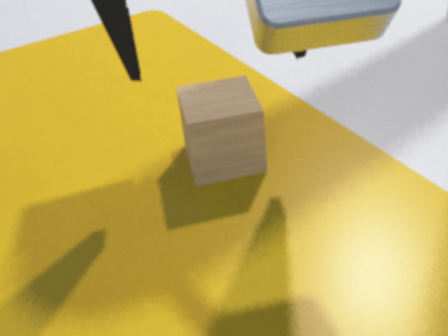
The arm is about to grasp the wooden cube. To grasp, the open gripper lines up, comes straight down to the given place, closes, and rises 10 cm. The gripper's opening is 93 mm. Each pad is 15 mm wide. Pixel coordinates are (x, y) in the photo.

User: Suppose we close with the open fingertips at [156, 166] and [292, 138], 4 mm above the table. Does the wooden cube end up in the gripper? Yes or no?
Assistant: Yes
